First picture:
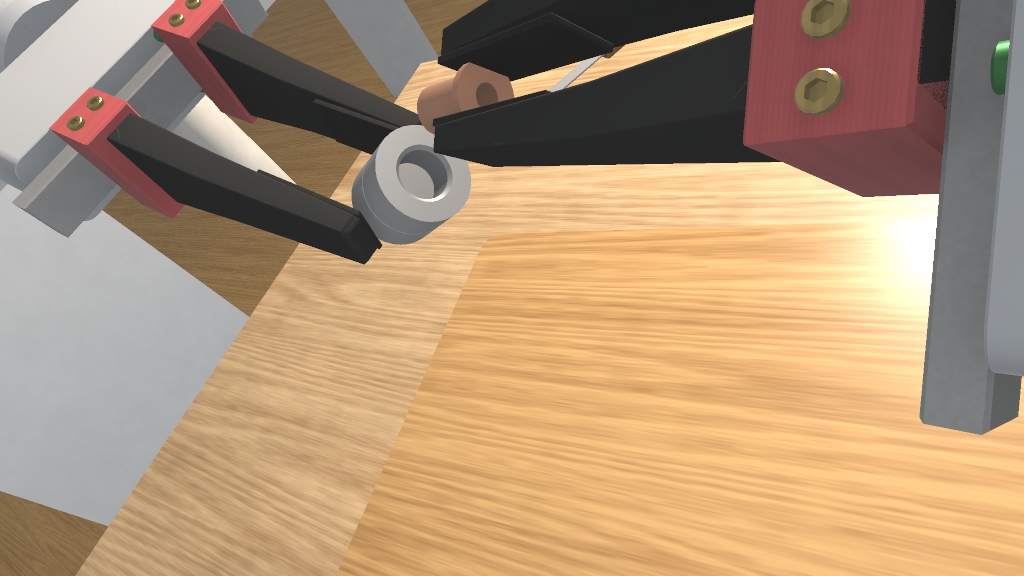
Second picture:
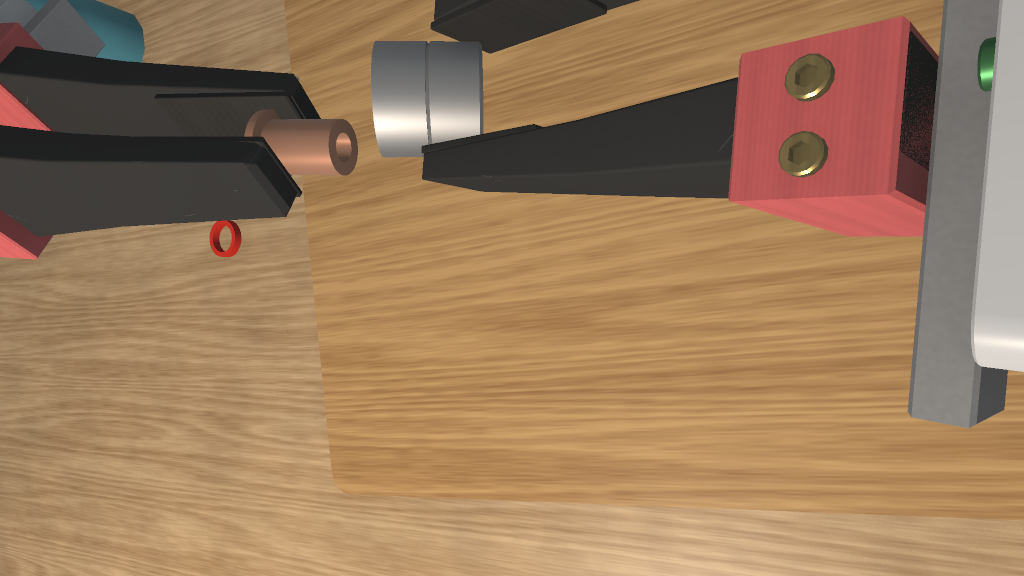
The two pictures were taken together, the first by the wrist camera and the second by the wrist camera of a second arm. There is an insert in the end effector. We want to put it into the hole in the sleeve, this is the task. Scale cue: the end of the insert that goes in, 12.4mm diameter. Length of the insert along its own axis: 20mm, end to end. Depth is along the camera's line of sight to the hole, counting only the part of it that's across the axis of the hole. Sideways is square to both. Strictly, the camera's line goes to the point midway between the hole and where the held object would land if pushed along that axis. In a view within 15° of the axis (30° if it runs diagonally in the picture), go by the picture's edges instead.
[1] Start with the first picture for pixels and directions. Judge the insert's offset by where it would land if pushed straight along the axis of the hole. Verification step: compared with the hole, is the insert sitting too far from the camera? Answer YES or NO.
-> YES
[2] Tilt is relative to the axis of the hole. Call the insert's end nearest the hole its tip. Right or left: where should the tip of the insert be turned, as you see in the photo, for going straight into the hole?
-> right
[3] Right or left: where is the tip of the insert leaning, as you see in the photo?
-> left
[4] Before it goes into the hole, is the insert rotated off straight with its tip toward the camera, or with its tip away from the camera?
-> It's rotated with its tip away from the camera.
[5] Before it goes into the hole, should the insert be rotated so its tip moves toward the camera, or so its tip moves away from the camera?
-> It should be rotated so its tip moves toward the camera.
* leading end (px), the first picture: (437, 110)
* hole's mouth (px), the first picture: (425, 172)
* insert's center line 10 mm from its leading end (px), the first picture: (461, 103)
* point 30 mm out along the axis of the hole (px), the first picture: (475, 123)
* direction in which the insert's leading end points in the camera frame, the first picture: [-0.66, -0.06, 0.74]
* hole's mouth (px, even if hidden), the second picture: (380, 100)
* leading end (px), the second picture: (343, 147)
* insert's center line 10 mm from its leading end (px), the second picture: (304, 147)
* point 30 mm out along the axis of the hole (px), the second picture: (250, 100)
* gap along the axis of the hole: 0.007 m
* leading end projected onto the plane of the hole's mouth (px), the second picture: (377, 147)
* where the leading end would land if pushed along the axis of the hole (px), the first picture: (427, 123)
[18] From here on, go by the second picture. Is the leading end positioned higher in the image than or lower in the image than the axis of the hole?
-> lower
